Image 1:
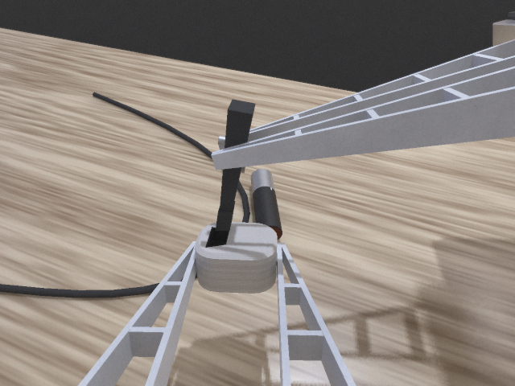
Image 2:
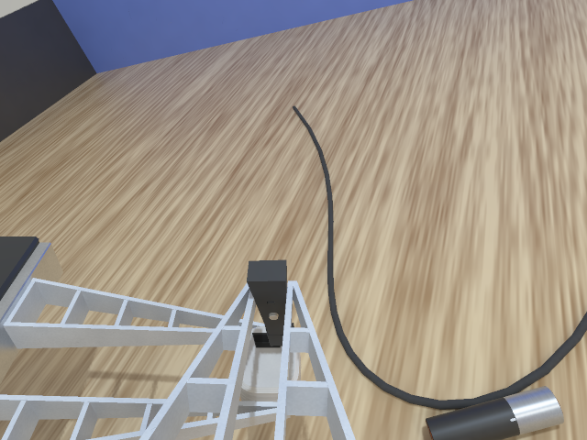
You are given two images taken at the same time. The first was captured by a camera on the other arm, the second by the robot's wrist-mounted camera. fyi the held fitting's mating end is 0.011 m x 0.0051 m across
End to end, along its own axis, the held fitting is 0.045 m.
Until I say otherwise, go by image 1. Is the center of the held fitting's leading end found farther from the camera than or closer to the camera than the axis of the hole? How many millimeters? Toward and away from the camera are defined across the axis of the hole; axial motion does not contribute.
farther, 4.6 mm
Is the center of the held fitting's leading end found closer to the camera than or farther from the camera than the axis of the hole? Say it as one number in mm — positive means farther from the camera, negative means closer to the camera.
4.6
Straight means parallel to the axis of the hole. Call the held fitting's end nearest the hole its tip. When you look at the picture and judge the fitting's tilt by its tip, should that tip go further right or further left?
The tip should go further right.
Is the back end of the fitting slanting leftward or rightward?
It slants rightward.
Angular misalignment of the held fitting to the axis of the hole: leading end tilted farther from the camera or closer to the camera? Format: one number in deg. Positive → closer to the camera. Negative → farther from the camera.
-3
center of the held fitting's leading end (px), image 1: (224,224)
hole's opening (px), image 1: (218,237)
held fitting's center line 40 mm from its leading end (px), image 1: (239,122)
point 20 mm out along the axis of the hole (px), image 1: (215,188)
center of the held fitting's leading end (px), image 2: (280,339)
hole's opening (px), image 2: (268,340)
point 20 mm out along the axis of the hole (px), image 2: (264,306)
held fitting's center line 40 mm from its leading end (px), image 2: (268,280)
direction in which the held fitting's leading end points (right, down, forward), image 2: [0.07, 0.67, 0.74]
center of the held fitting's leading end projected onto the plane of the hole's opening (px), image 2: (281,343)
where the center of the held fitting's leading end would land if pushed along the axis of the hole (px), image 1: (224,229)
